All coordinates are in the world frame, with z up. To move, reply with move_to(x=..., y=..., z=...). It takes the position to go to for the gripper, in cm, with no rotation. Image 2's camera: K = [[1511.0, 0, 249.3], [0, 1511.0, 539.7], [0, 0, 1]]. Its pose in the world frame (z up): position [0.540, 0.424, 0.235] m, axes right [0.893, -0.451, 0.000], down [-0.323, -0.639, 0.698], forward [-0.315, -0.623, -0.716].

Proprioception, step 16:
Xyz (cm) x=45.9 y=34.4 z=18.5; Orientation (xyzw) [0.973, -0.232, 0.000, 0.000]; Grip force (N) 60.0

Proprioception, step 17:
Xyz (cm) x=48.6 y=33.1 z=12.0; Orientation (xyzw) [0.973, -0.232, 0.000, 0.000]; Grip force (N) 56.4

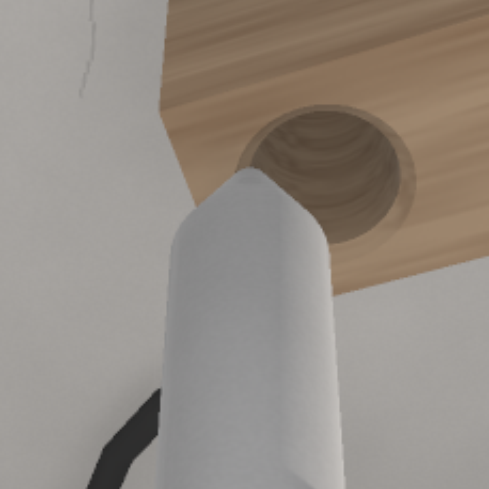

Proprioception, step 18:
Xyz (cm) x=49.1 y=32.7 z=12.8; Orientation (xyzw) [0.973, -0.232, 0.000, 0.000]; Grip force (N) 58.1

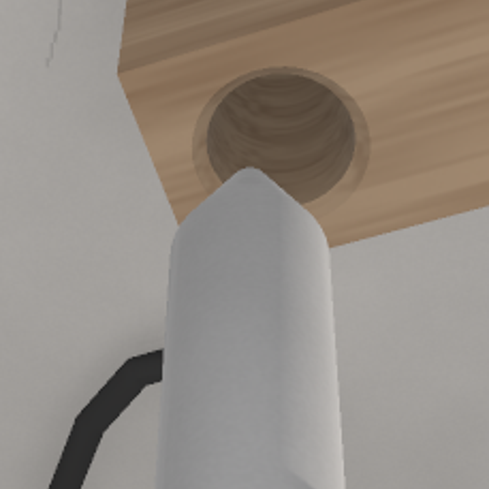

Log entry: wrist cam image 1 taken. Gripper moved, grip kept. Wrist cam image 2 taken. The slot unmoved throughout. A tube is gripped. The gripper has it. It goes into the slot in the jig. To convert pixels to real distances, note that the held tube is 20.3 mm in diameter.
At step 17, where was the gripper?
x=48.6 y=33.1 z=12.0
